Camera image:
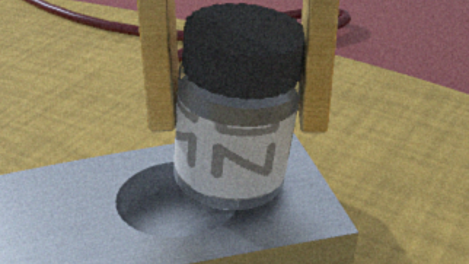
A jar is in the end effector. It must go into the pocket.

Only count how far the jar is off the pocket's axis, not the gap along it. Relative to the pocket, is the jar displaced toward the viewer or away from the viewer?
Away from the viewer
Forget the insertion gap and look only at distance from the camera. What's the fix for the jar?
Move it toward the camera.
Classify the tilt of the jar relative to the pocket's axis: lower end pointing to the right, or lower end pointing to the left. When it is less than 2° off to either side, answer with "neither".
Left
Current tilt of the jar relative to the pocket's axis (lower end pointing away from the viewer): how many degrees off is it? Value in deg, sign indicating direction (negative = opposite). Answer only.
+4
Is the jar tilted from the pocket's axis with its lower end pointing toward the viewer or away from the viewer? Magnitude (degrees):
4° away
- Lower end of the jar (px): (228, 178)
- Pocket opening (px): (177, 196)
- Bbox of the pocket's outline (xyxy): [115, 161, 239, 236]
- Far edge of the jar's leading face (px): (226, 149)
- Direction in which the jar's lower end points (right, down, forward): [-0.09, 0.65, 0.75]
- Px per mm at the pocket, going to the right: 3.5
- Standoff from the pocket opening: 2 mm
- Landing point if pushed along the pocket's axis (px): (228, 183)
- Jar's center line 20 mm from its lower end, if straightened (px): (228, 119)
